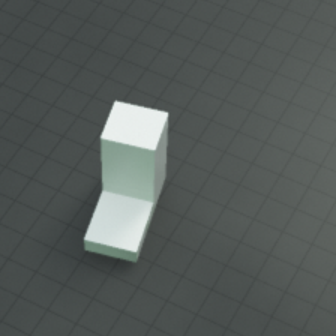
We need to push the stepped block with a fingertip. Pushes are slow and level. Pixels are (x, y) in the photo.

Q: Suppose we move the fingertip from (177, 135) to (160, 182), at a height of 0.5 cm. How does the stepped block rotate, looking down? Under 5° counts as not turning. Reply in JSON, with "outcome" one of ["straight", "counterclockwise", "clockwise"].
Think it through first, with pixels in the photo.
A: In the photo, it goes mostly down.
The center of mass is at (131, 171). Projected to the push's height, it's at (131, 192).
The push's line passes right of the center of mass.
Pushing down, right of the center of mass, turns it clockwise.
Answer: {"outcome": "clockwise"}
